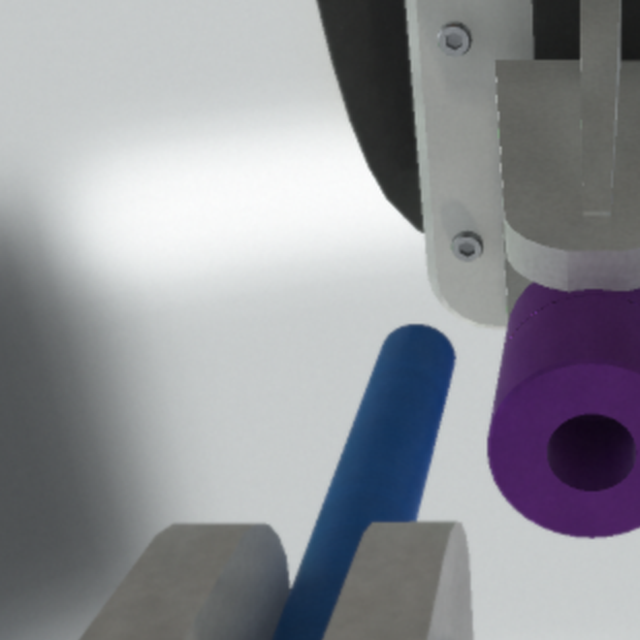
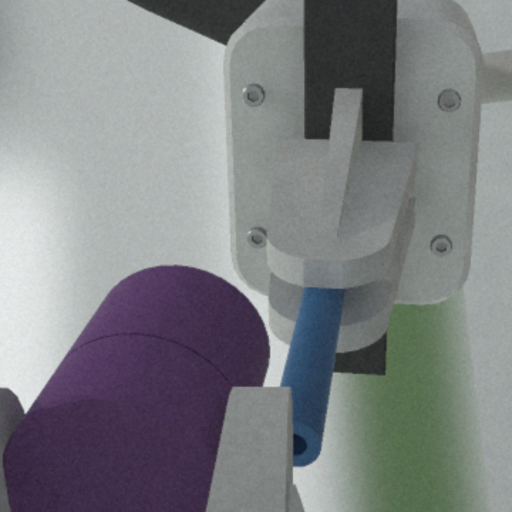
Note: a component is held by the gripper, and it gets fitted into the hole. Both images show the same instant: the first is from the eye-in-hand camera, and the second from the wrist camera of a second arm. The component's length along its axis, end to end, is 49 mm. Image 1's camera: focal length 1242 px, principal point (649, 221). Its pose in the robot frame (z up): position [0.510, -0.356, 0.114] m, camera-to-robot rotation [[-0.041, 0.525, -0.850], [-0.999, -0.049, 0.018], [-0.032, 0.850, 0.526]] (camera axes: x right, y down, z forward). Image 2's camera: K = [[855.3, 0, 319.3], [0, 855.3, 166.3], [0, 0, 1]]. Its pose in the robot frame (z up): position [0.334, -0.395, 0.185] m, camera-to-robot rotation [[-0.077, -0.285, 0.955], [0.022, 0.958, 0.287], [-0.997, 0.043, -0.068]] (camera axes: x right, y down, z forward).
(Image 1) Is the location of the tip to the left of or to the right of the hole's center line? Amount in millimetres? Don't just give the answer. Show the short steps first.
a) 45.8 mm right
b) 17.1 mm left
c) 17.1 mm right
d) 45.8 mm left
Tip at (418, 357), hole at (591, 453)
Gap along the axis ≈ 3.2 mm
Pushed straight in, it lands at (423, 341)
Its miss has a component of 183.7 px to the left
Scale that way ≈ 10.73 px/mm
Offset = 183.7 / 10.73 = 17.1 mm
Answer: b
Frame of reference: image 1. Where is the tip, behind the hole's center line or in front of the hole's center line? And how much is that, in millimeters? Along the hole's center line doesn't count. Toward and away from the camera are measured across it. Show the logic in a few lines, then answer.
Image 1: tip at (418, 357), hole at (591, 453)
Image 2: tip at (293, 444), hole at (182, 343)
Let g be the gap along the axis, d the offset away from image 1's camera, and s the offset to the right in image 1
s ≈ -17.1 mm
In image 1 it looks -8.1 mm out along the axis: 0.53 g + 0.84 d + 0.11 s = -8.1
In image 2 it looks -5.5 mm out along the axis: 0.58 g - 0.46 d + 0.68 s = -5.5
Solving: g = 3.1 mm, d = -9.4 mm
Answer: 9.4 mm in front
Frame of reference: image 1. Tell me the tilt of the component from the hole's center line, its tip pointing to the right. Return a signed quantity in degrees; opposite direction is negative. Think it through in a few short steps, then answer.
Tip at (418, 357)
20 mm back along its center line: (379, 483)
If it were straight, that would be at (378, 483)
The difference has a component of 0.3 px to the right
At about 13.64 px/mm, that's 0.3 / 13.64 = 0.0 mm
Its rear end leans asin(0.0 / 20) = 0° that way
Answer: 0
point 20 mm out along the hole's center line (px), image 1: (588, 587)
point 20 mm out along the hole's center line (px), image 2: (220, 262)
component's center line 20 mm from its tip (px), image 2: (312, 353)
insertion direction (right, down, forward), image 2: [-0.10, 0.35, -0.93]
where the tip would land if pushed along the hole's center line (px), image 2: (290, 462)
